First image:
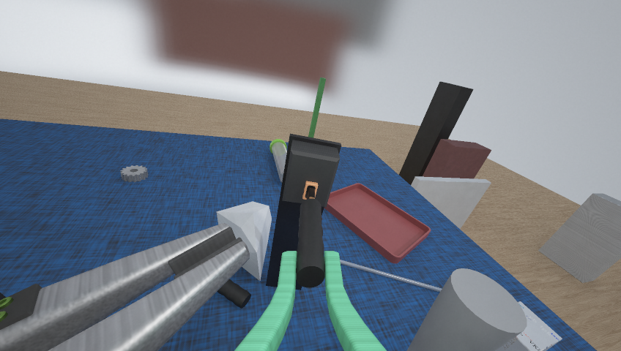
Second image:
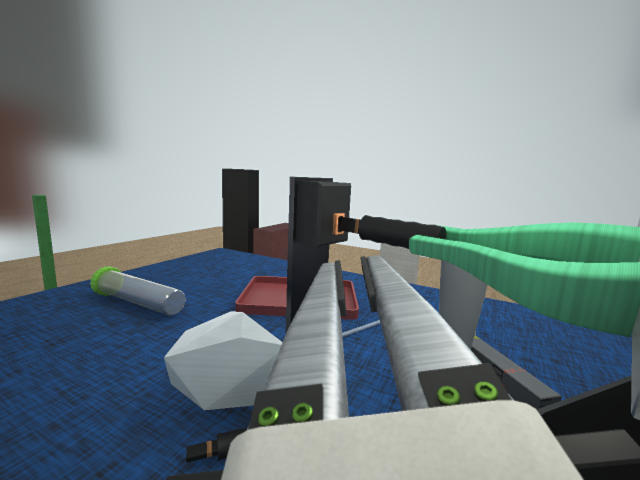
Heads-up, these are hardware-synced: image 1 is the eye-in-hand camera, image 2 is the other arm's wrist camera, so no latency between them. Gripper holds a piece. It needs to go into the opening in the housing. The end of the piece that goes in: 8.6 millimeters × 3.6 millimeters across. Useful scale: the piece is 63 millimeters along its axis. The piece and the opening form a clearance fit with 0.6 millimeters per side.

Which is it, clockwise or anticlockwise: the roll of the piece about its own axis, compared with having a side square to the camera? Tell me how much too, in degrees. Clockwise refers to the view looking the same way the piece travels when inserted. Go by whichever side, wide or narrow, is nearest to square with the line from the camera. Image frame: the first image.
Clockwise, 15°

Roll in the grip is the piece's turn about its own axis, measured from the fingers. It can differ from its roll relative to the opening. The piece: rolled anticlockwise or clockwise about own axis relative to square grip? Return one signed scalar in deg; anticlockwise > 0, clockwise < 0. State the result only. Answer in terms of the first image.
-15

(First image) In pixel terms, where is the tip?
x=310, y=193

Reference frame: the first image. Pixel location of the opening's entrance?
x=310, y=192

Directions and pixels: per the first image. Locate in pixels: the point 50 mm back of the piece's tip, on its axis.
x=310, y=253

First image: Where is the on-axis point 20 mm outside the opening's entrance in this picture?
x=310, y=211

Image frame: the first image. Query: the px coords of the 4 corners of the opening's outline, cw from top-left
x=308, y=185, x=315, y=186, x=312, y=199, x=305, y=197

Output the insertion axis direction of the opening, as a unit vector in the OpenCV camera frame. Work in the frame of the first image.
[0.00, -0.49, 0.87]

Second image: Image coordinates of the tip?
x=342, y=223

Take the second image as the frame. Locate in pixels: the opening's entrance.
x=340, y=224

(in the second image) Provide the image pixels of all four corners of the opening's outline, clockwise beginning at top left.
x=338, y=216, x=343, y=216, x=342, y=231, x=337, y=232

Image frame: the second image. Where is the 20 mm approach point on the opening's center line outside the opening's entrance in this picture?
x=367, y=228

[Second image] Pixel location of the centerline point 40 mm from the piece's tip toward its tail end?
x=400, y=233

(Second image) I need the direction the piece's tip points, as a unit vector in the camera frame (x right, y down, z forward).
[-0.74, -0.17, 0.65]

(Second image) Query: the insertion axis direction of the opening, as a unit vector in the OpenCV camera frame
[-0.74, -0.17, 0.65]

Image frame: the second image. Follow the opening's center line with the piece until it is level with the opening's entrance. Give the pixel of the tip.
x=340, y=223

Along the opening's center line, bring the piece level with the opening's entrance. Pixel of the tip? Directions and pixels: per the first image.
x=310, y=191

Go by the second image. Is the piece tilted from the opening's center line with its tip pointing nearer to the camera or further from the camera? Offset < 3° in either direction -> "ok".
ok
